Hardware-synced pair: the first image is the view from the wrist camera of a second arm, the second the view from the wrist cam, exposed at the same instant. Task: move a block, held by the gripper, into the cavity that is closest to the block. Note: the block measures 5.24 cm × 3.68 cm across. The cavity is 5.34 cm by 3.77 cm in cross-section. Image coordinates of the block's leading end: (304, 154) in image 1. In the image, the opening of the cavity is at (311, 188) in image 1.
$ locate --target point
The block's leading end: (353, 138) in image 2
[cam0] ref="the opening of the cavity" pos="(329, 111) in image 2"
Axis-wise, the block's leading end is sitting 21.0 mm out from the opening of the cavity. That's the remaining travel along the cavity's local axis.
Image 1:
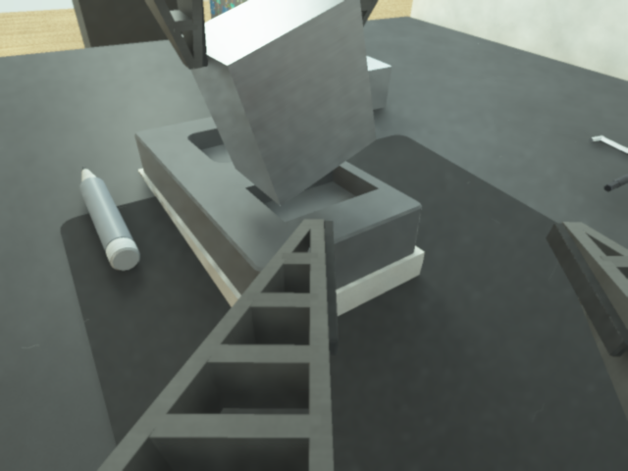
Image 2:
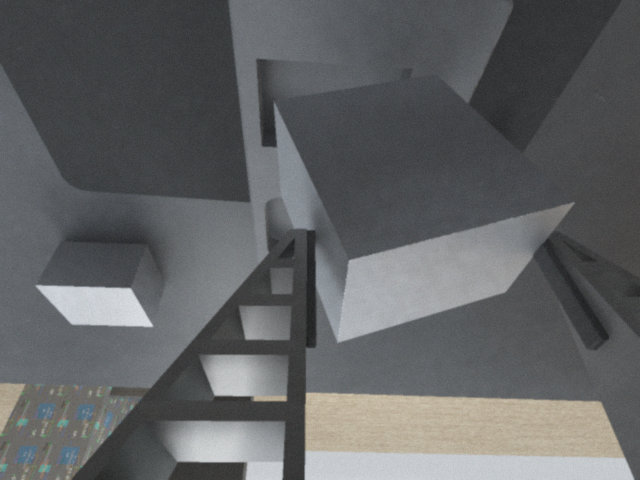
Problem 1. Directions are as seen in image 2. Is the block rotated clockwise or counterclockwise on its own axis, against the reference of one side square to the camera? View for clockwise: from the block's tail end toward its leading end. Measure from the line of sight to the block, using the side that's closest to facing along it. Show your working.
Across its leading end, its midline runs from (277, 153) to (422, 125)
Square to the camera, that would run from (290, 182) to (421, 90)
So it's rolled about 32° clockwise
Answer: clockwise
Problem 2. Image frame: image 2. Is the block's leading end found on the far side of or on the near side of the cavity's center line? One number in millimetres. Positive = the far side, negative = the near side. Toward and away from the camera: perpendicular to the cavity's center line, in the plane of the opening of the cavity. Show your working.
Image 2: leading end at (353, 138), cavity at (329, 111)
Image 1: leading end at (304, 154), cavity at (311, 188)
Let g be the gap along the axis, d the offset away from image 2's camera, and s the offset to the right in image 2
s ≈ 7.8 mm
In image 2 it looks 9.1 mm out along the axis: 0.58 g + 0.81 d - 0.04 s = 9.1
In image 1 it looks 14.9 mm out along the axis: 0.88 g + 0.34 d - 0.32 s = 14.9
Solving: g = 21.1 mm, d = -3.5 mm
Answer: -3.5
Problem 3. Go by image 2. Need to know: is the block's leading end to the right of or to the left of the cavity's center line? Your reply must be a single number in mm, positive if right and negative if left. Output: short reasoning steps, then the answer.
Leading end at (353, 138), cavity at (329, 111)
Gap along the axis ≈ 21.0 mm
Pushed straight in, it lands at (349, 101)
Its miss has a component of 20.9 px right
Scale that way ≈ 2.68 px/mm
Offset = 20.9 / 2.68 = 7.8 mm
Answer: 7.8
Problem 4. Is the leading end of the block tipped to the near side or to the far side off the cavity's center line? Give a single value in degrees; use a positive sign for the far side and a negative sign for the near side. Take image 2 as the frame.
2
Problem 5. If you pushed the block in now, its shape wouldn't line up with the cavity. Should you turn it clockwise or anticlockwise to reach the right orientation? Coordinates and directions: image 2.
Turn it clockwise.
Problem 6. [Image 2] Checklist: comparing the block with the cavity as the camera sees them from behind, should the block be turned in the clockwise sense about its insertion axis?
Yes
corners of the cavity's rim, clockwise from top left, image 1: (244, 187), (333, 161), (379, 188), (284, 222)
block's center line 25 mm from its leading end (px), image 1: (290, 105)
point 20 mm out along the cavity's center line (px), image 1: (311, 149)
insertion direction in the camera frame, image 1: [0.00, 0.83, 0.56]
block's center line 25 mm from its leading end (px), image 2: (384, 186)
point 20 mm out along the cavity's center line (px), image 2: (330, 146)
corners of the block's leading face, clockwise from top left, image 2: (273, 100), (436, 74), (411, 167), (281, 194)
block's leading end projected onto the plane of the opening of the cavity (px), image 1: (305, 196)
